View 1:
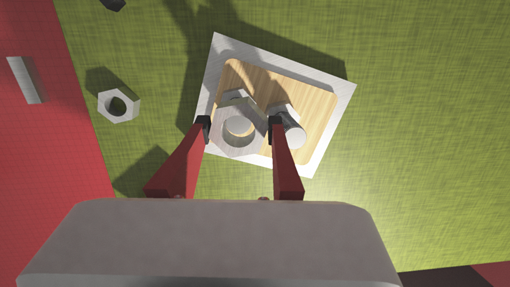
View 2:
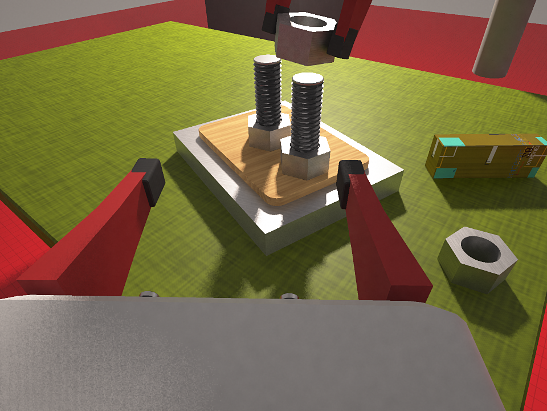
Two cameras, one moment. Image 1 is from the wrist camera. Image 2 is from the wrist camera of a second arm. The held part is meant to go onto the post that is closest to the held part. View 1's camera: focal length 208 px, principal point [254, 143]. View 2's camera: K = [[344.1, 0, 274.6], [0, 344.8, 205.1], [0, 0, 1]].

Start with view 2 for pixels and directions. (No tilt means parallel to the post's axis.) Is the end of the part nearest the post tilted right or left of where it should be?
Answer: left

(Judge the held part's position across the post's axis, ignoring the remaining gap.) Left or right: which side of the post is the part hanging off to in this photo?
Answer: left

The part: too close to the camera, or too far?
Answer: Too close

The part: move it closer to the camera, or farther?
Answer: Farther

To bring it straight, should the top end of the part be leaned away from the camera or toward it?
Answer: Lean it 2 degrees away from the camera.

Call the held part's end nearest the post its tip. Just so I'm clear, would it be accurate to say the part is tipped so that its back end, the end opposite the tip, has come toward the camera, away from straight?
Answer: Yes

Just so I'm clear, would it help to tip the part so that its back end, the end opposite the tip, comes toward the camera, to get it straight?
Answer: No
